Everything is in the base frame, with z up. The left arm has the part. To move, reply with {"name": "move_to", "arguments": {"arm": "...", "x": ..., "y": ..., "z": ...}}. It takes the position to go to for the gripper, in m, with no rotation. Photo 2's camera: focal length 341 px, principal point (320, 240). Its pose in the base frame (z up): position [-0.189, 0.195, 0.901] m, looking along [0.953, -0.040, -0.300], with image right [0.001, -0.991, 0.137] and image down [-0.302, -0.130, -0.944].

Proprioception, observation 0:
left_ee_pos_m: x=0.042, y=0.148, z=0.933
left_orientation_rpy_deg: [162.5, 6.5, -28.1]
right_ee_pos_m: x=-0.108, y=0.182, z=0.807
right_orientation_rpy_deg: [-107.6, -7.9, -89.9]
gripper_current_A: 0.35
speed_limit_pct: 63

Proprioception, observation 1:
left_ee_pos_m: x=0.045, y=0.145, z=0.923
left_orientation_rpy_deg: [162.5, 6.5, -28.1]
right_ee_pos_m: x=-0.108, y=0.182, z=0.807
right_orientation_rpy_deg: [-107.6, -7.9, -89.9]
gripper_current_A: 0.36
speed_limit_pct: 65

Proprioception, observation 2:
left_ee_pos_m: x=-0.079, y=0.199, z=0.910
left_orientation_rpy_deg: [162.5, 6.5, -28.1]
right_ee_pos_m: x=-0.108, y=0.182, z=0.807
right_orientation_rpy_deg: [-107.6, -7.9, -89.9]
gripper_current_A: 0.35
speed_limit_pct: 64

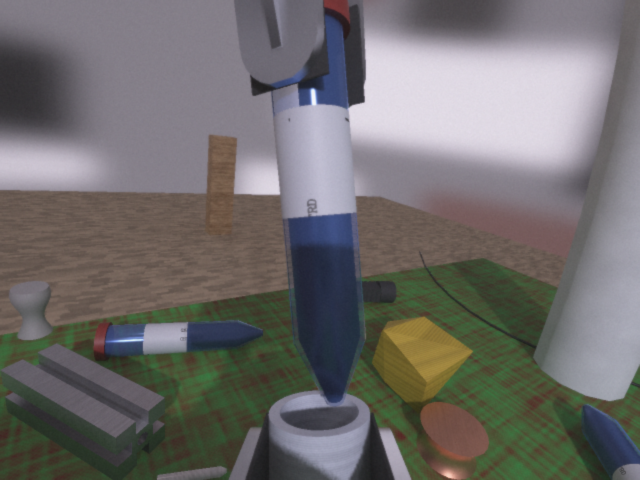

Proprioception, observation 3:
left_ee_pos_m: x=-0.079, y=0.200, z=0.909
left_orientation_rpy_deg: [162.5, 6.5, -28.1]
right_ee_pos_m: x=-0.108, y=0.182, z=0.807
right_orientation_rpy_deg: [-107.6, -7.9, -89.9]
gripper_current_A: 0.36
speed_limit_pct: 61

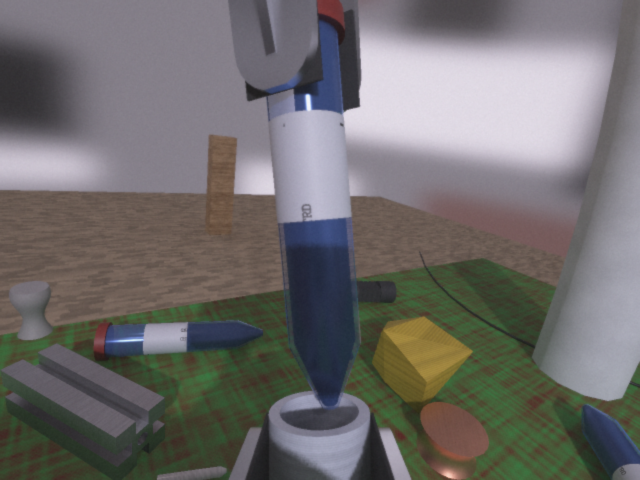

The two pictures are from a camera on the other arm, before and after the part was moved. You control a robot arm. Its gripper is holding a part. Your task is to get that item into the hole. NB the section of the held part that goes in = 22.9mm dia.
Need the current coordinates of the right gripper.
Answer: x=-0.108, y=0.182, z=0.807
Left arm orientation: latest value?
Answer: [162.5, 6.5, -28.1]
